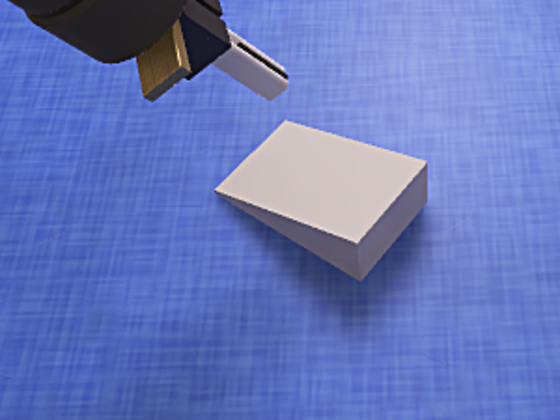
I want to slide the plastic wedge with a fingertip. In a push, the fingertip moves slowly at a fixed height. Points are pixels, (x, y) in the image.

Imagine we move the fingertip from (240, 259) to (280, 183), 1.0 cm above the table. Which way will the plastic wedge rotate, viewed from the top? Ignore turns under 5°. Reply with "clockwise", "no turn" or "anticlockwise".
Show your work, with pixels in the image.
In the image, it goes mostly up.
The center of mass is at (339, 196).
The push's line passes left of the center of mass.
Pushing up, left of the center of mass, turns it clockwise.
Answer: clockwise
